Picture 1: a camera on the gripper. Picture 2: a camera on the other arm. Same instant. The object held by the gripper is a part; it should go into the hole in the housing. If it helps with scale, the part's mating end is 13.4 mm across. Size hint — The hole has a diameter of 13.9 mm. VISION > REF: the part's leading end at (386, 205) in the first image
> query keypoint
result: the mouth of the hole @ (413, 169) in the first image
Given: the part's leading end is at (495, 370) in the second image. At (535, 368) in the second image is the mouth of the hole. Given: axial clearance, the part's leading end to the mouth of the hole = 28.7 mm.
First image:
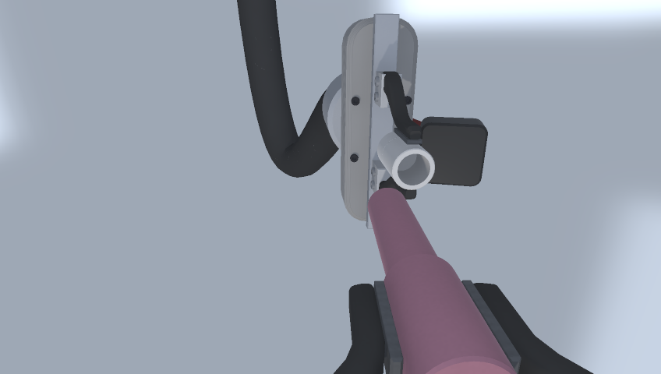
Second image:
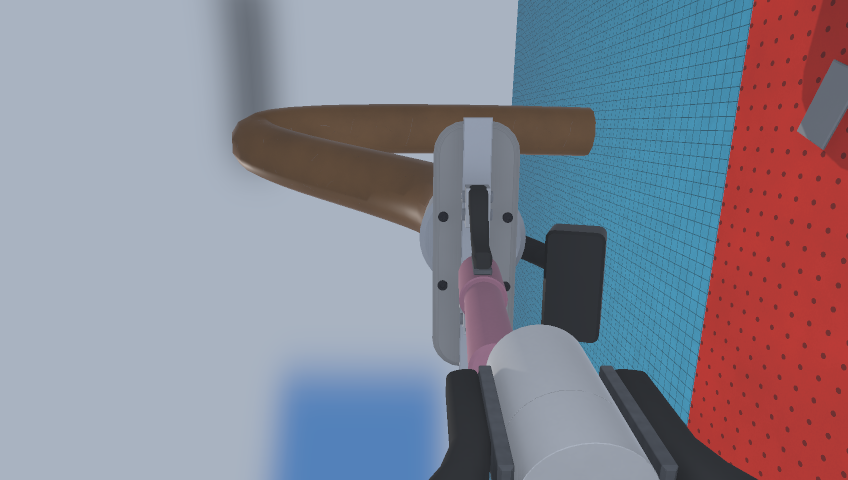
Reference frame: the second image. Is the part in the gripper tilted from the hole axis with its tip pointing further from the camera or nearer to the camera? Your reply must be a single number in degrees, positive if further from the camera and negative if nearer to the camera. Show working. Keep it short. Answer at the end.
Tip at (495, 370)
50 mm back along its center line: (483, 302)
If it were straight, that would be at (475, 291)
The difference has a component of 13.1 px further from the camera
At about 2.7 px/mm, that's 13.1 / 2.7 = 4.9 mm
Its rear end leans asin(4.9 / 50) = 6° that way, so its tip points nearer to the camera
Answer: -6
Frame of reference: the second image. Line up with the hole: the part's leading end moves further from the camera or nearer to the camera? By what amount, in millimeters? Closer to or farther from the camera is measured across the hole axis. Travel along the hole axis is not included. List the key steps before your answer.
The second image: tip at (495, 370), hole at (535, 368)
The first image: tip at (386, 205), hole at (413, 169)
Let g be the gap along the axis, d the offset away from the second image's camera, and s the offset to the right in the second image
s ≈ -8.1 mm
In the second image it looks 2.8 mm out along the axis: 0.55 g - 0.83 d - 0.06 s = 2.8
In the first image it looks -15.1 mm across the axis (right is positive): -0.49 d + 0.87 s = -15.1
Solving: g = 29.0 mm, d = 16.4 mm
Answer: nearer, 16.4 mm
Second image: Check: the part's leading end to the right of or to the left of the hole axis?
left
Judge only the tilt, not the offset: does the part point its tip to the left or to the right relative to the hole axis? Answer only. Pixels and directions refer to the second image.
left
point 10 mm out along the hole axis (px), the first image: (421, 177)
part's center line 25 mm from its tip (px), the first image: (398, 235)
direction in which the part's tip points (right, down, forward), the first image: [-0.01, -0.30, 0.95]
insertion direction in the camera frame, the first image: [-0.09, -0.36, 0.93]
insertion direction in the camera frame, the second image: [0.00, 0.30, -0.96]
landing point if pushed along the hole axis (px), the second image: (515, 450)
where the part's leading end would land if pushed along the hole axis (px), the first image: (371, 177)
